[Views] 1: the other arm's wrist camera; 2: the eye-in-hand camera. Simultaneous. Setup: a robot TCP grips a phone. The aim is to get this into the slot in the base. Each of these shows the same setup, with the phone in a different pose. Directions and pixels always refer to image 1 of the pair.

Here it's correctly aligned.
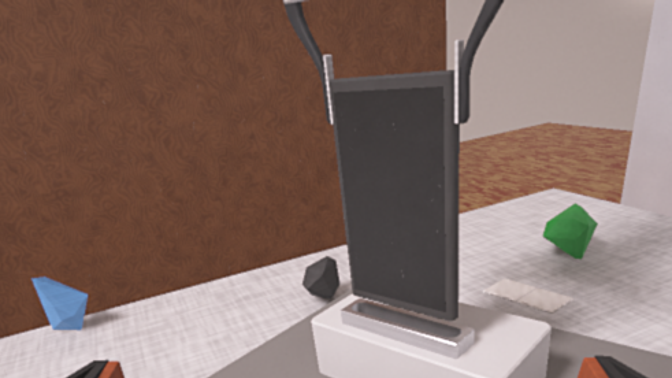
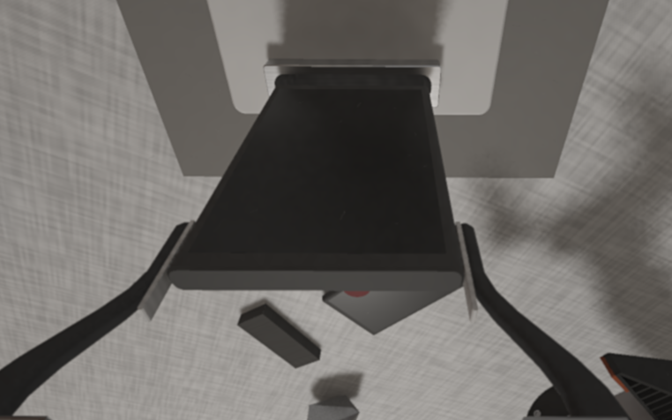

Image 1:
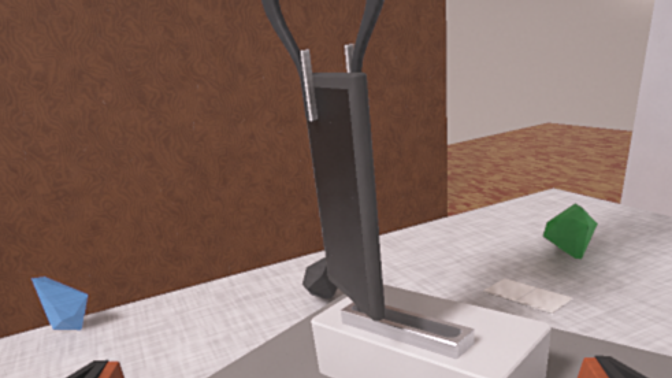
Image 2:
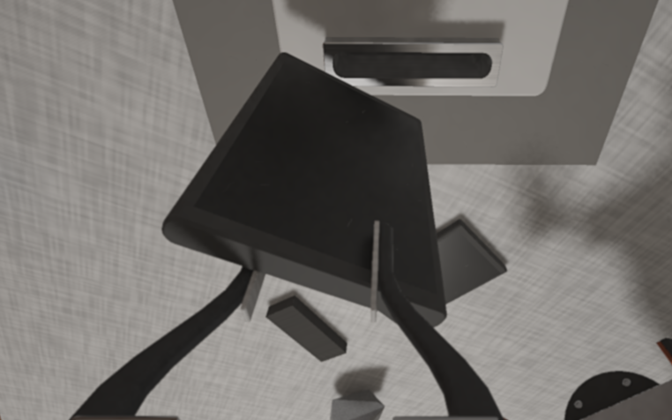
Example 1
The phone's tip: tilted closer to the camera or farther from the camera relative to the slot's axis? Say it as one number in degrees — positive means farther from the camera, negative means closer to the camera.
0
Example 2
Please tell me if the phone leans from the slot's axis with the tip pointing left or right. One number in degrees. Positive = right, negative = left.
0
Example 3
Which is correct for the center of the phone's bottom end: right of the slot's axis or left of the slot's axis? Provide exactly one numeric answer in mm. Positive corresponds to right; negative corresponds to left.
-25.8
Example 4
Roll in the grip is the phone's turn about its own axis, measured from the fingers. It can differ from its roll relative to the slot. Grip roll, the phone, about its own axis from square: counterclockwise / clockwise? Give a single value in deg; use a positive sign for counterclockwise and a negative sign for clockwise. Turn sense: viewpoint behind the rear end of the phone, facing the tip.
-27
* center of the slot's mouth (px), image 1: (402, 318)

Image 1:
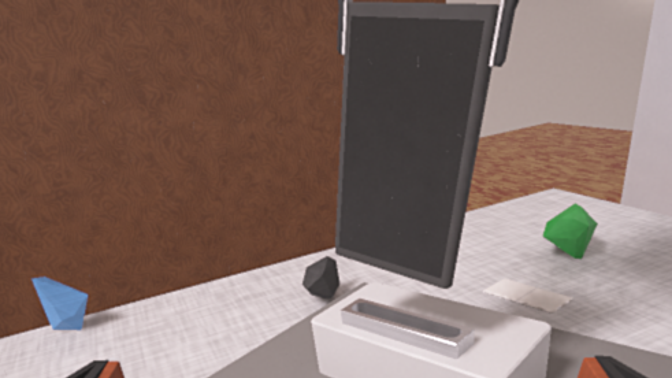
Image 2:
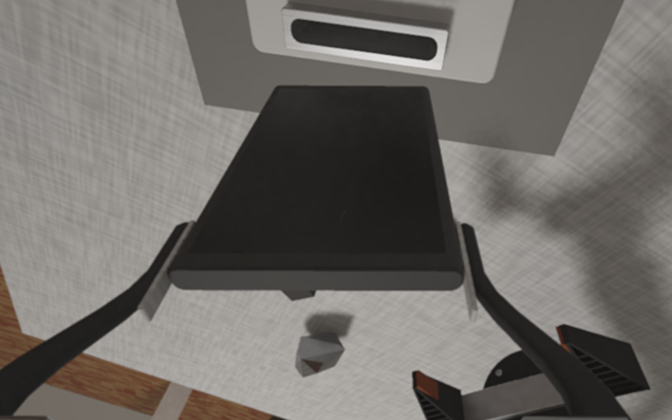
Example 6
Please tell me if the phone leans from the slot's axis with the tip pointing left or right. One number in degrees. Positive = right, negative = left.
-10
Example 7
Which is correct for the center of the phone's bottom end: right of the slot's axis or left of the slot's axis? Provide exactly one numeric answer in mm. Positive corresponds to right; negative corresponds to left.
-5.0
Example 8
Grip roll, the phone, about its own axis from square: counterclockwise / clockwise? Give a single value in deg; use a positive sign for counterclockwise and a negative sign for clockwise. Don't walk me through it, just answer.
0
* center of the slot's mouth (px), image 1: (402, 318)

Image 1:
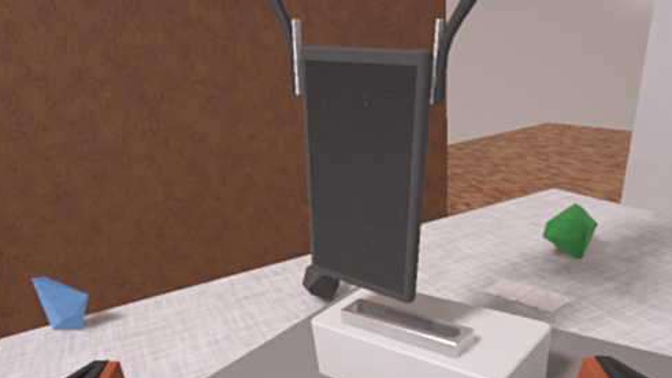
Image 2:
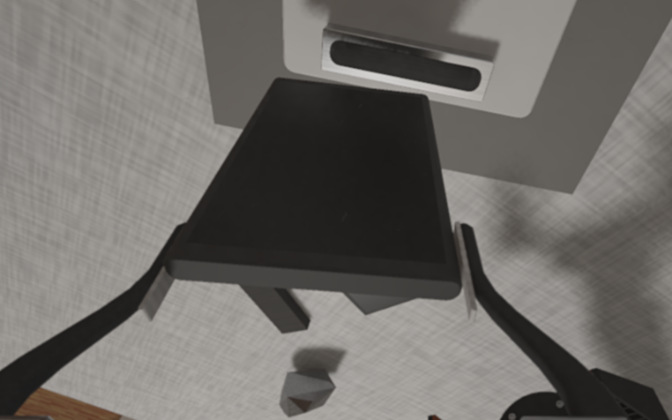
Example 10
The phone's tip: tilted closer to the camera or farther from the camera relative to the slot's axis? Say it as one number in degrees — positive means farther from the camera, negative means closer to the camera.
3
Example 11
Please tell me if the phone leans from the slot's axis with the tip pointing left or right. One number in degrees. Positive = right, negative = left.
-6
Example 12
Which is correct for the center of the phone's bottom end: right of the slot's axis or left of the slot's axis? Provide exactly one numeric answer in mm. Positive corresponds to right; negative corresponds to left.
-21.5
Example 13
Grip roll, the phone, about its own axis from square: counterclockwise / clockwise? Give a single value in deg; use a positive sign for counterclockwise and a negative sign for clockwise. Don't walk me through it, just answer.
-6
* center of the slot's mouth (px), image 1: (402, 318)
